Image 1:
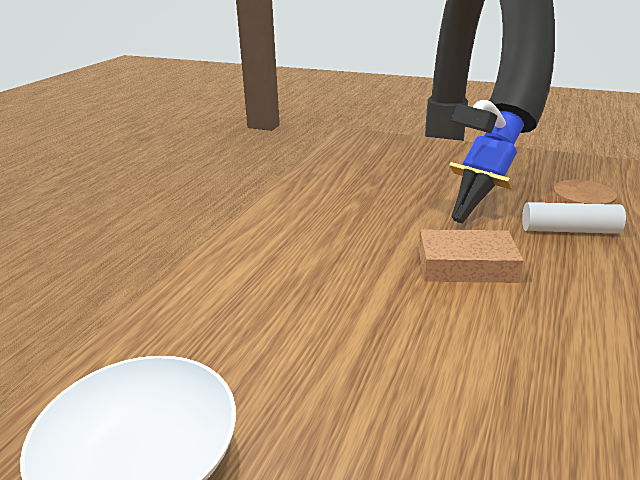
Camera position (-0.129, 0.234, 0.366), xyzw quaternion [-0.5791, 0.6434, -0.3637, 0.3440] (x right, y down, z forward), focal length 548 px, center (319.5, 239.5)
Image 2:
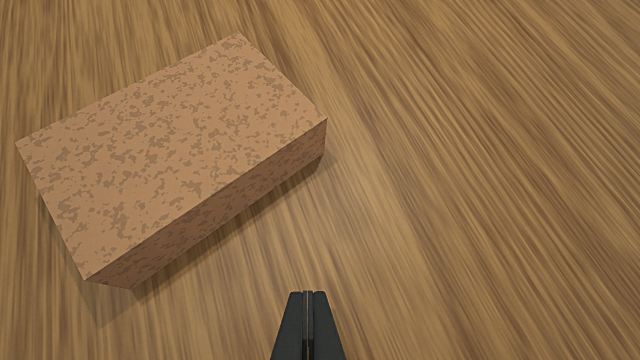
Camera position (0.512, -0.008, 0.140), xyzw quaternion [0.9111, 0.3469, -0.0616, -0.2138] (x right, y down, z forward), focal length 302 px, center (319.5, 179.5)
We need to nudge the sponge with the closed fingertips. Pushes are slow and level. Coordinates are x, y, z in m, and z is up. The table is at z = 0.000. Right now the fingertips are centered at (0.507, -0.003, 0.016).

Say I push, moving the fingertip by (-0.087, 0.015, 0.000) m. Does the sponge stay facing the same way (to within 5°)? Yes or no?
Yes

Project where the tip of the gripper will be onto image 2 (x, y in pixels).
(193, 147)

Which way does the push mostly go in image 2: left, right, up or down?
up
